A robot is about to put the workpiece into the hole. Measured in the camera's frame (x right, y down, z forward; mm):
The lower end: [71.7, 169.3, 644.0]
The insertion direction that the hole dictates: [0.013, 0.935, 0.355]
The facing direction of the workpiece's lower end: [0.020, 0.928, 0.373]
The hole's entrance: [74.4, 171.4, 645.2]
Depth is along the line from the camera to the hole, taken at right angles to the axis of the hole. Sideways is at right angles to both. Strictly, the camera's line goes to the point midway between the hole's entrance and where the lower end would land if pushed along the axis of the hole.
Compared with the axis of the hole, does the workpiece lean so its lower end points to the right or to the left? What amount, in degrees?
0 degrees
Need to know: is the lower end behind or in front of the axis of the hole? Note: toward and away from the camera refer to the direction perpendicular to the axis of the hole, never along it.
in front
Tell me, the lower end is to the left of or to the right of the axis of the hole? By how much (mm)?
left, 2.6 mm
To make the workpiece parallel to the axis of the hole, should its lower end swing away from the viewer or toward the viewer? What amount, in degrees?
toward, 1 degree
